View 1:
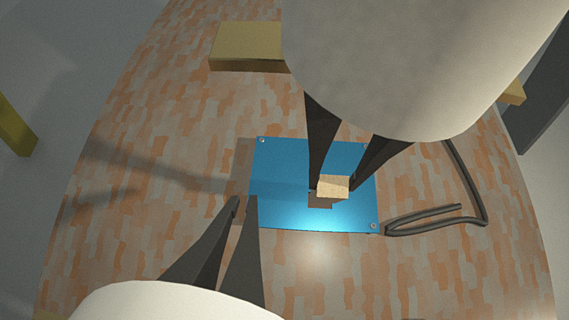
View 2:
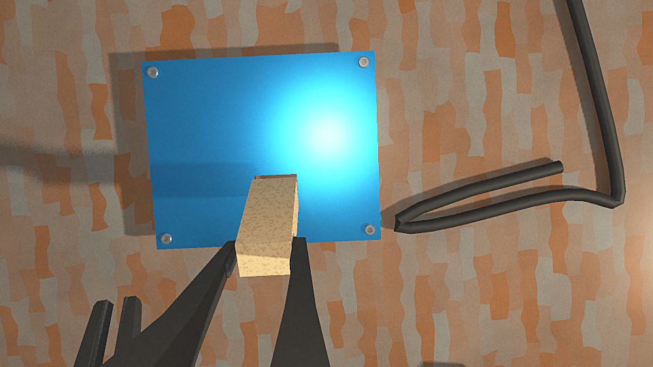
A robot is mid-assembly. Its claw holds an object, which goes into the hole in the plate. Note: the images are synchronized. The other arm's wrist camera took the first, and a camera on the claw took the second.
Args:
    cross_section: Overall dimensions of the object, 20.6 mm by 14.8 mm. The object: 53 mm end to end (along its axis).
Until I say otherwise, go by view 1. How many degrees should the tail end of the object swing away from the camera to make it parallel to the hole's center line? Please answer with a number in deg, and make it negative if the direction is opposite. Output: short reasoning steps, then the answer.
Tip at (322, 193)
50 mm back along its center line: (332, 186)
If it were straight, that would be at (332, 160)
The difference has a component of 22.6 px toward the camera
At about 1.27 px/mm, that's 22.6 / 1.27 = 17.8 mm
Its tail end leans asin(17.8 / 50) = 21° that way, so its tip points away from the camera
So: 21
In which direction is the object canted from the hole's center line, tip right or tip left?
left
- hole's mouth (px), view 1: (320, 200)
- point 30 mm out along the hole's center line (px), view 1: (324, 183)
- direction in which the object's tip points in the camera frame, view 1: [0.01, 0.21, 0.98]
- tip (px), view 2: (275, 192)
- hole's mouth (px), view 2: (276, 189)
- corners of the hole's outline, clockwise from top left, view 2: (254, 175), (296, 173), (298, 203), (256, 205)
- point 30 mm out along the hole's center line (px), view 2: (269, 197)
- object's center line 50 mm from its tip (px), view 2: (265, 255)
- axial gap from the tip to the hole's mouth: 11.8 mm
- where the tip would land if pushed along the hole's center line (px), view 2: (278, 189)
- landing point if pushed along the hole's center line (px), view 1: (321, 200)
